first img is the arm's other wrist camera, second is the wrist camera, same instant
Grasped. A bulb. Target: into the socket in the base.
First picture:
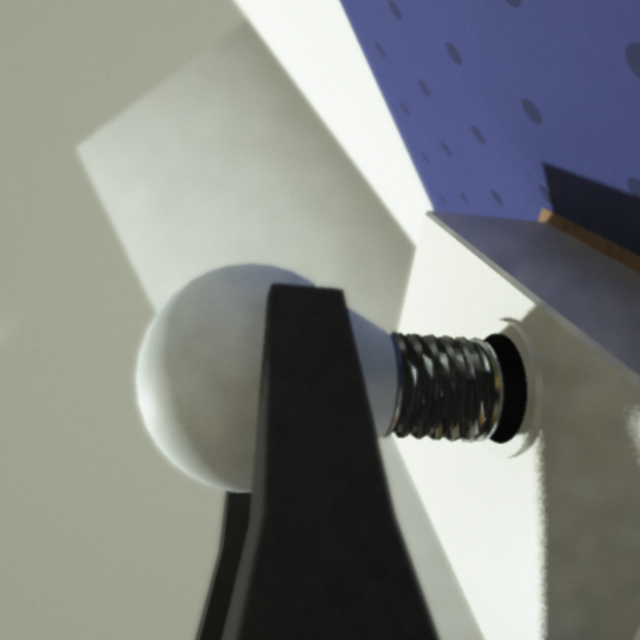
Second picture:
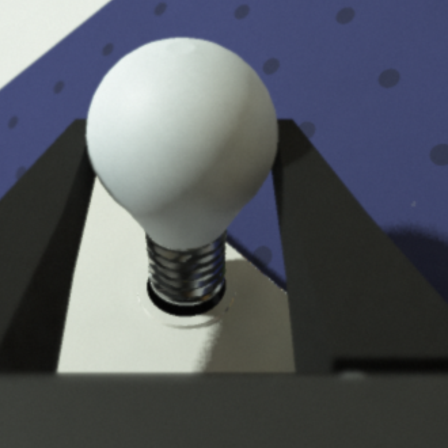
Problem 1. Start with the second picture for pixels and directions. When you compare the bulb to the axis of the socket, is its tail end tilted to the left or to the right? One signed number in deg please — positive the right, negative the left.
0

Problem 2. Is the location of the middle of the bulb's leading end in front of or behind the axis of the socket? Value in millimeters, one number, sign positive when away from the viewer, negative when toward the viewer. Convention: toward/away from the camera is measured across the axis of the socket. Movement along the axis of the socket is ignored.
-1

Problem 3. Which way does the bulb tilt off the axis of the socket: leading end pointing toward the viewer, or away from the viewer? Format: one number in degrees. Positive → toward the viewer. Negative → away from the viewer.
1
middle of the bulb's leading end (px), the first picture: (479, 389)
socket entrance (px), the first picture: (496, 387)
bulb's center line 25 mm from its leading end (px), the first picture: (329, 379)
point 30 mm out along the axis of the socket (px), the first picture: (318, 377)
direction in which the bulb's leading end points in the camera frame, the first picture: [0.99, 0.10, 0.14]
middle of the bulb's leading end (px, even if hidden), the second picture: (187, 276)
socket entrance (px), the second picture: (186, 283)
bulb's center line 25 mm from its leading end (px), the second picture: (184, 187)
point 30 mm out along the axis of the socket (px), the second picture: (183, 179)
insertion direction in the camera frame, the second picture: [0.00, 0.81, 0.58]
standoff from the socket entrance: 3 mm
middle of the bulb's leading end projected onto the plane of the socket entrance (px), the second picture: (187, 286)
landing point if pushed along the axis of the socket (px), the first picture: (497, 390)
